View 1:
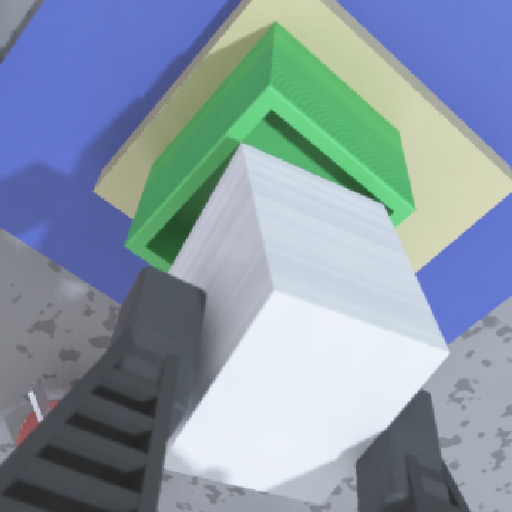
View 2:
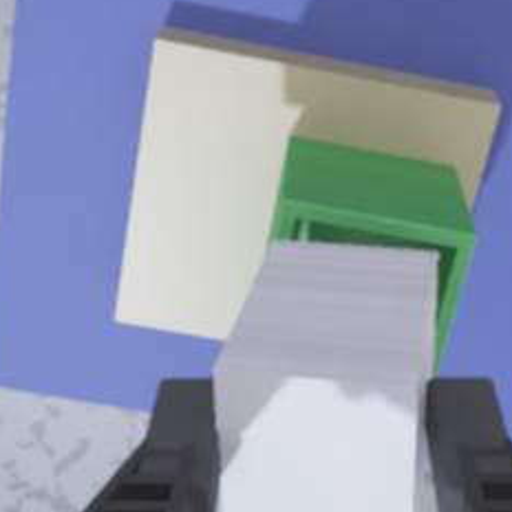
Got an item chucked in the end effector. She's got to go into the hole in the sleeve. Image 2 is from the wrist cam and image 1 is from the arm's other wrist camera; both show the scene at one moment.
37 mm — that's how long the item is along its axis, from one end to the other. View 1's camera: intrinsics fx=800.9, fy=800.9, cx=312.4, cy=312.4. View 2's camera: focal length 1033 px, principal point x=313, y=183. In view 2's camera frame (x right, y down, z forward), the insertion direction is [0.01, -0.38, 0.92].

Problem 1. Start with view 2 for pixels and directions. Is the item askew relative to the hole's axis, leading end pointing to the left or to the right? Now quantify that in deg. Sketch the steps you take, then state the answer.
Leading end at x=353, y=333
30 mm back along its center line: x=323, y=447
If it were straight, that would be at x=359, y=441
The difference has a component of 36.1 px to the left
At about 7.02 px/mm, that's 36.1 / 7.02 = 5.1 mm
Its tail end leans asin(5.1 / 30) = 10° that way, so its leading end points to the right
So: Right, 10°

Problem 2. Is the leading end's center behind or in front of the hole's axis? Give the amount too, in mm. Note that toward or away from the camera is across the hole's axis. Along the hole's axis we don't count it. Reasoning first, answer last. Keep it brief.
View 2: leading end at x=353, y=333, hole at x=355, y=321
View 1: leading end at x=265, y=253, hole at x=267, y=229
Let g be the gap along the axis, d the offset away from view 2's camera, and s the offset to the right in view 2
s ≈ -0.4 mm
In view 2 it looks 2.0 mm out along the axis: 0.5 g + 0.87 d = 2.0
In view 1 it looks 4.1 mm out along the axis: 0.52 g - 0.79 d - 0.31 s = 4.1
Solving: g = 5.9 mm, d = -1.1 mm
So: In front, 1.1 mm

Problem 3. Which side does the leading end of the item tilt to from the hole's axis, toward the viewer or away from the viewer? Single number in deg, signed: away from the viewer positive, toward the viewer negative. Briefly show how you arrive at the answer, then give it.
Leading end at x=353, y=333
30 mm back along its center line: x=323, y=447
If it were straight, that would be at x=359, y=441
The difference has a component of 5.7 px away from the viewer
At about 5.79 px/mm, that's 5.7 / 5.79 = 1.0 mm
Its tail end leans asin(1.0 / 30) = 2° that way, so its leading end points toward the viewer
So: -2

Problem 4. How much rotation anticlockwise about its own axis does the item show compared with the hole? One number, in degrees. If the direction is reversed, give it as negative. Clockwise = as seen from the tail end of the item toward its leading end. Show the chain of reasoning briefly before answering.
Across its leading end, its midline runs from x=275, y=326 to x=434, y=340
Matched to the hole, that would run from x=276, y=313 to x=431, y=353
So it's rolled about 12° anticlockwise
So: +12

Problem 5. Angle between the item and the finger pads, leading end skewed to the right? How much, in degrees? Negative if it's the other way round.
+10

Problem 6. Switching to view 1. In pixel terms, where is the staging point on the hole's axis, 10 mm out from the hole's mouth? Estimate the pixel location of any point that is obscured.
x=265, y=260

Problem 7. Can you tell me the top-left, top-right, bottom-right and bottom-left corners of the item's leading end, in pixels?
x=241, y=142, x=383, y=204, x=285, y=344, x=151, y=301

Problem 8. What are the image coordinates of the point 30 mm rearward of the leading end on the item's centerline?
x=292, y=375

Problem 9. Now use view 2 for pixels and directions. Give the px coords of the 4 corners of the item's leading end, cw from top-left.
x=272, y=239, x=437, y=251, x=430, y=422, x=278, y=406

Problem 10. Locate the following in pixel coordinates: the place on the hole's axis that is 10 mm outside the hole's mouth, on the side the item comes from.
x=357, y=351

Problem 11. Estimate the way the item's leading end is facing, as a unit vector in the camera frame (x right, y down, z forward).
[0.18, -0.42, 0.89]

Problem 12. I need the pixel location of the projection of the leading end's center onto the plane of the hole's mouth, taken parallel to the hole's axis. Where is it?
x=352, y=315

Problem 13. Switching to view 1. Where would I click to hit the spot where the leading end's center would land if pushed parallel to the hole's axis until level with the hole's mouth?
x=267, y=235
